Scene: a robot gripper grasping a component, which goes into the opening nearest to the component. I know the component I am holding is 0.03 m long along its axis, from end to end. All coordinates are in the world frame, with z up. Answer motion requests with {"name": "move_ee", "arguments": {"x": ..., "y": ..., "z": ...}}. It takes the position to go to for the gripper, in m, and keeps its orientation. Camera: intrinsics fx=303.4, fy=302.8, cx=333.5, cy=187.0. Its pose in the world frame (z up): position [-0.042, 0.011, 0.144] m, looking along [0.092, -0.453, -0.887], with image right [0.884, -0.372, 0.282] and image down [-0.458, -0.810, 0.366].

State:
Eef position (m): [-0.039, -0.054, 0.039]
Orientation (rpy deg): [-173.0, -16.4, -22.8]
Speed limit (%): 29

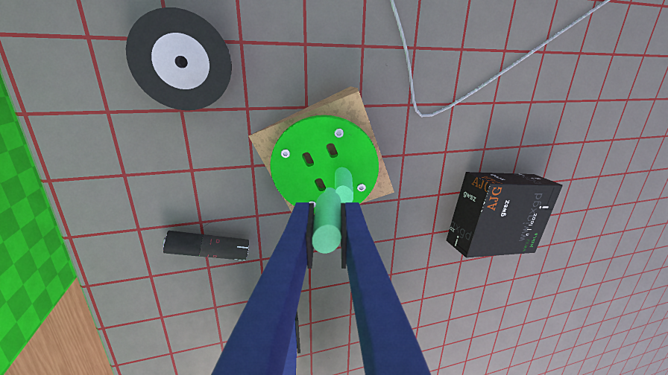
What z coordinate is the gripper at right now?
0.039 m
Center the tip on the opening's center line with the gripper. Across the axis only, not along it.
{"name": "move_ee", "arguments": {"x": -0.038, "y": -0.055, "z": 0.039}}
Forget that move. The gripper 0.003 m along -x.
{"name": "move_ee", "arguments": {"x": -0.042, "y": -0.054, "z": 0.039}}
